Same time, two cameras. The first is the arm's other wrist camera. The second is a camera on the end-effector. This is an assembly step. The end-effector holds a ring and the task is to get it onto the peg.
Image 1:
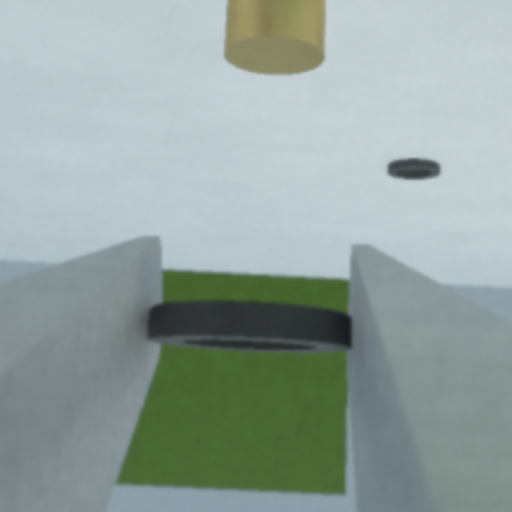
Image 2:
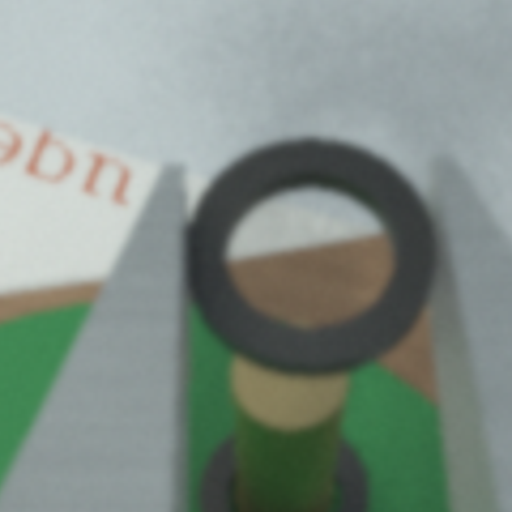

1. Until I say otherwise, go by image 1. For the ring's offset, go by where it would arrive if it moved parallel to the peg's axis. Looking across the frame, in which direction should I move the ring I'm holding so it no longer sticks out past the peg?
To the right.
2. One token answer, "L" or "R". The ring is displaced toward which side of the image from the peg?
L
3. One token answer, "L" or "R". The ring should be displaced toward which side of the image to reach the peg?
R
